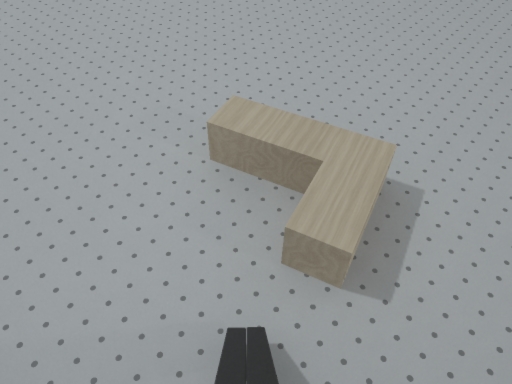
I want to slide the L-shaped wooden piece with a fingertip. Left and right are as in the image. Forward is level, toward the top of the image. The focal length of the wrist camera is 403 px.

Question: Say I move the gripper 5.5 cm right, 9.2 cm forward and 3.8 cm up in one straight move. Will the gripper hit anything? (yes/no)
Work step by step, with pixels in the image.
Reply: Path of the gripper's tip: [246, 343] to [371, 108]
Height above the table: 0.5 cm to 4.3 cm
After 3.6 cm, a finger hits the L-shaped wooden piece at [308, 243].
Answer: yes
